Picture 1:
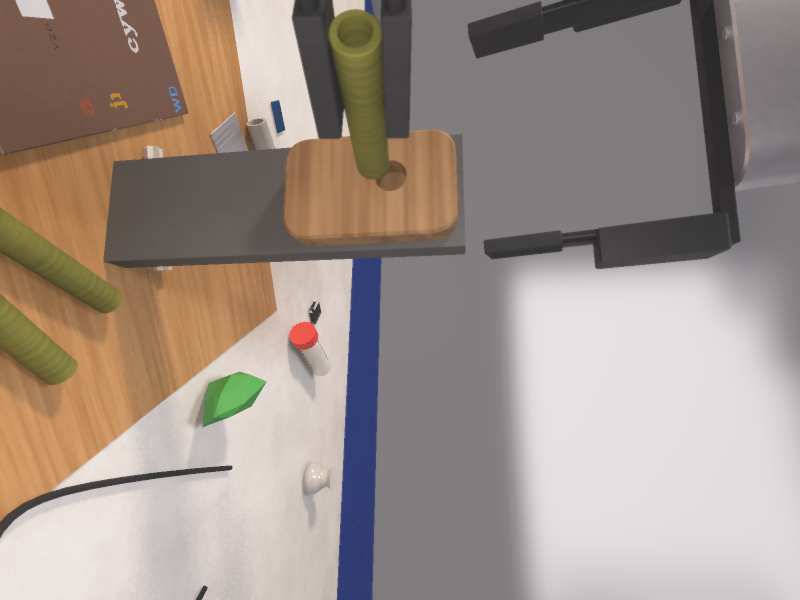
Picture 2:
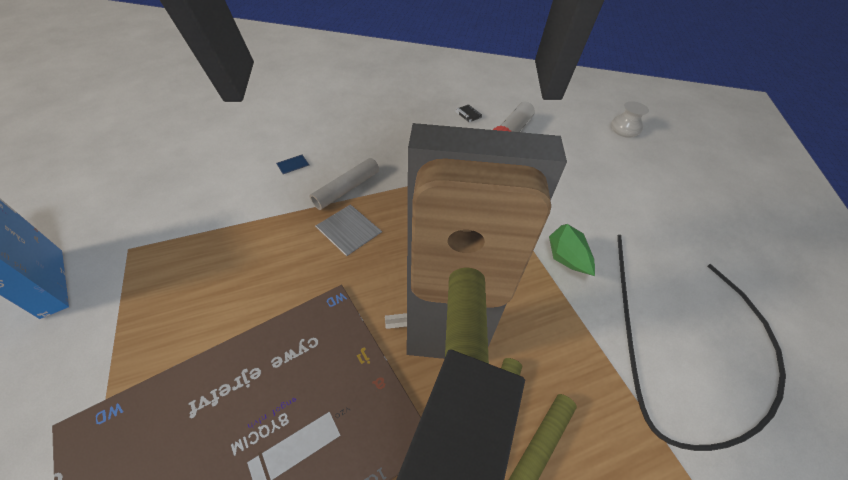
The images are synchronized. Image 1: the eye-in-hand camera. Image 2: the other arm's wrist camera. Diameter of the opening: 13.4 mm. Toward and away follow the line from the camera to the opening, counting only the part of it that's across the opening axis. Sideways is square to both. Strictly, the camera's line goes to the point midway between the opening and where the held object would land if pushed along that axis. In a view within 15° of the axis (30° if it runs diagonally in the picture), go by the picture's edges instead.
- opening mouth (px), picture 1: (390, 175)
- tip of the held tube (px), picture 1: (373, 164)
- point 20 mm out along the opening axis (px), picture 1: (381, 152)
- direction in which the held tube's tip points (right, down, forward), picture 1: [0.00, 0.16, 0.99]
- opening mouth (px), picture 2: (466, 241)
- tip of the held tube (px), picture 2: (466, 279)
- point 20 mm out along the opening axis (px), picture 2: (464, 289)
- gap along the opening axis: 13 mm
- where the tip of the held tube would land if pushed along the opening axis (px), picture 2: (467, 250)
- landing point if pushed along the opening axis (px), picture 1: (379, 178)
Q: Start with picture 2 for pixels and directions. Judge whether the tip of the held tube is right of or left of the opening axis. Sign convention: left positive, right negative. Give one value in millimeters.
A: -1
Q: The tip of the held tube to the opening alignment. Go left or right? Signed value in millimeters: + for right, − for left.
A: -1
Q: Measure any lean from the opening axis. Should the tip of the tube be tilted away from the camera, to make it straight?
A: No
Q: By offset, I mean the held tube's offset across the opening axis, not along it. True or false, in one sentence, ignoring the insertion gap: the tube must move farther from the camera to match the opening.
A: False, it must not move farther from the camera.
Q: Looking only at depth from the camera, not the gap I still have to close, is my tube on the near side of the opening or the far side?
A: It's on the far side.
